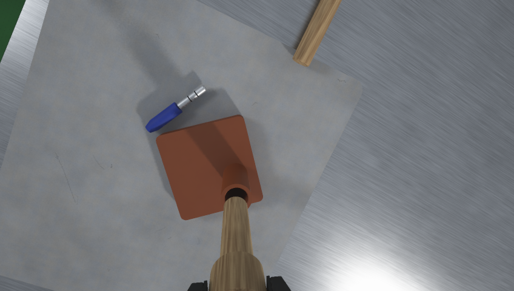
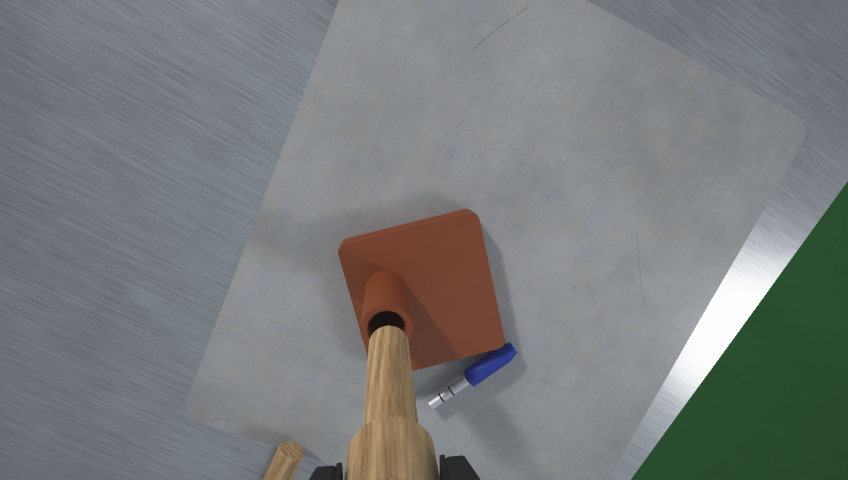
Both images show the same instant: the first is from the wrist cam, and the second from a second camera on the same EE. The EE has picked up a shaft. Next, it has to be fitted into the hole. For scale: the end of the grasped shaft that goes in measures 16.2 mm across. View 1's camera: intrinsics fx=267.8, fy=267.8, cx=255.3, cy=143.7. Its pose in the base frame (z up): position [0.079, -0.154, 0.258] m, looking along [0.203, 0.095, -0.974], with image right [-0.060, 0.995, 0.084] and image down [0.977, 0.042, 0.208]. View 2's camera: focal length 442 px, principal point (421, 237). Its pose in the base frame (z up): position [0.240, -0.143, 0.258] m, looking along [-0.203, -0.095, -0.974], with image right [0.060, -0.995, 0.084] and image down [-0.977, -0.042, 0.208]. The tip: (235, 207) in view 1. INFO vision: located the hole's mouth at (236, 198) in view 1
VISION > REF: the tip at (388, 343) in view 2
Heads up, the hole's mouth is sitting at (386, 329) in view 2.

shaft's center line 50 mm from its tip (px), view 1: (236, 251)
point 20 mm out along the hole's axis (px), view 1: (236, 211)
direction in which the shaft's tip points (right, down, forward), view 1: [-0.08, -0.21, 0.97]
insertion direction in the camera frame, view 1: [-0.08, -0.21, 0.97]
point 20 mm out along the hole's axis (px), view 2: (386, 350)
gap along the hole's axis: 13.7 mm
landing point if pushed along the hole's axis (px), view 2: (388, 329)
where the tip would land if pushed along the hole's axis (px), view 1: (235, 199)
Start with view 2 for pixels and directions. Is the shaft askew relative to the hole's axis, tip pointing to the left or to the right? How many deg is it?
0°
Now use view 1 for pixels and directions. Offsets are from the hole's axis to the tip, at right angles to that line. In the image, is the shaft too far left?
Yes
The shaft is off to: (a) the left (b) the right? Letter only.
a
